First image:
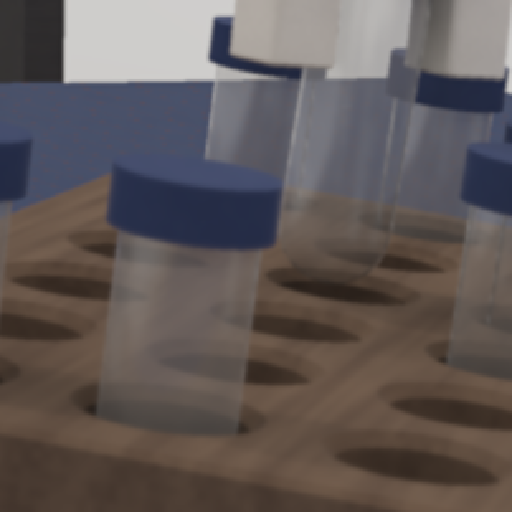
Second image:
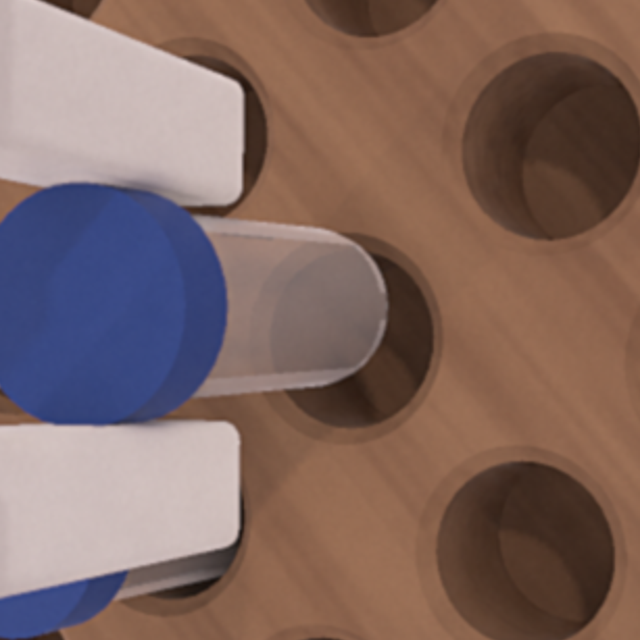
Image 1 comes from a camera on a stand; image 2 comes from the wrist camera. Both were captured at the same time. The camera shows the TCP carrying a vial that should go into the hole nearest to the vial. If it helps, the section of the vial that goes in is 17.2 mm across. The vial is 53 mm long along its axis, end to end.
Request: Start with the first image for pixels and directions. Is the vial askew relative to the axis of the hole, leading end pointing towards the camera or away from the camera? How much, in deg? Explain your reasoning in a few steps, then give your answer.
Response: Leading end at (325, 281)
30 mm back along its center line: (358, 89)
If it were straight, that would be at (352, 88)
The difference has a component of 0.7 px away from the camera
At about 0.87 px/mm, that's 0.7 / 0.87 = 0.8 mm
Its tail end leans asin(0.8 / 30) = 2° that way, so its leading end points towards the camera
Answer: Towards, 2°

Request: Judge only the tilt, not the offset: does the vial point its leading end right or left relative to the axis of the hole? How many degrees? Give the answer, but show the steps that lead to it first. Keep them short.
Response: Leading end at (325, 281)
30 mm back along its center line: (358, 89)
If it were straight, that would be at (352, 88)
The difference has a component of 5.6 px right
At about 6.67 px/mm, that's 5.6 / 6.67 = 0.8 mm
Its tail end leans asin(0.8 / 30) = 2° that way, so its leading end points left
Answer: Left, 2°
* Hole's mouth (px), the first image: (343, 285)
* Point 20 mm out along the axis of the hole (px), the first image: (361, 158)
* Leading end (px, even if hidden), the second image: (340, 307)
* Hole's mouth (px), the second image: (343, 338)
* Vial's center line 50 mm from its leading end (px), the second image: (97, 306)
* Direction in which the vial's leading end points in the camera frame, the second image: [0.38, -0.04, 0.93]
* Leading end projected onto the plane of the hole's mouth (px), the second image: (343, 307)
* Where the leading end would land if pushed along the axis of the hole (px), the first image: (325, 285)
